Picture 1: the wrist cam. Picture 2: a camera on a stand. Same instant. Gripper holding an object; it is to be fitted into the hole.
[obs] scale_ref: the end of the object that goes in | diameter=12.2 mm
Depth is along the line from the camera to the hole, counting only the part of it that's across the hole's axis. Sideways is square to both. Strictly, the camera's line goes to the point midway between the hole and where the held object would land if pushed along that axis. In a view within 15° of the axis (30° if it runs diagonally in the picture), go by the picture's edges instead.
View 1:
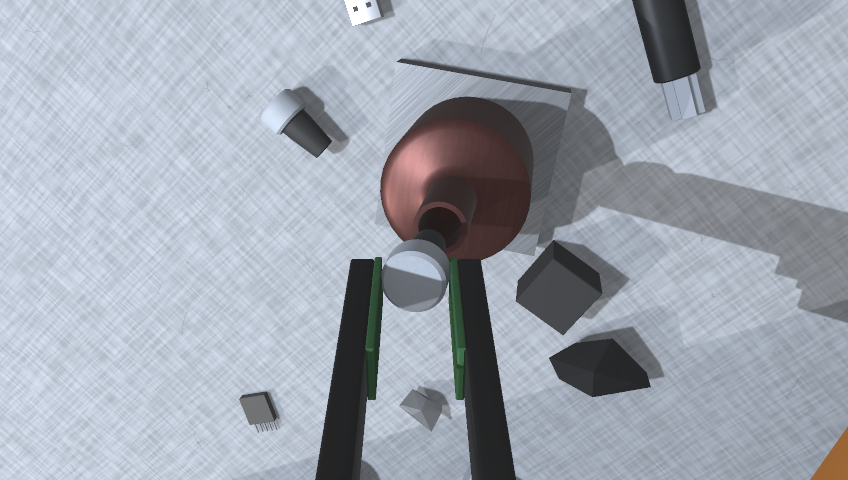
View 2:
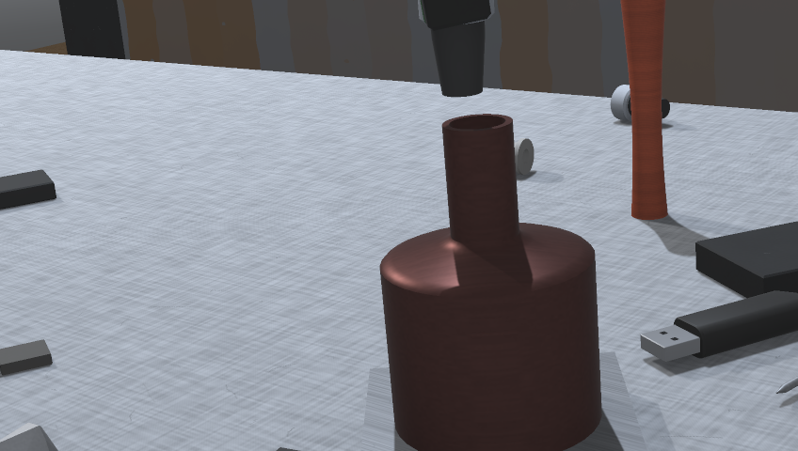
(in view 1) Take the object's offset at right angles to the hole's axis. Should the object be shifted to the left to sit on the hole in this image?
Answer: No

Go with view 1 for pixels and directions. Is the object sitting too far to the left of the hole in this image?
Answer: Yes

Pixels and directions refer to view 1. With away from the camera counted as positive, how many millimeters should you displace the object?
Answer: -3.2 mm

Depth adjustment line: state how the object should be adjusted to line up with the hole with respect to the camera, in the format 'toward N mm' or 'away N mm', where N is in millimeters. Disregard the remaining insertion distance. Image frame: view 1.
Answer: toward 3.2 mm
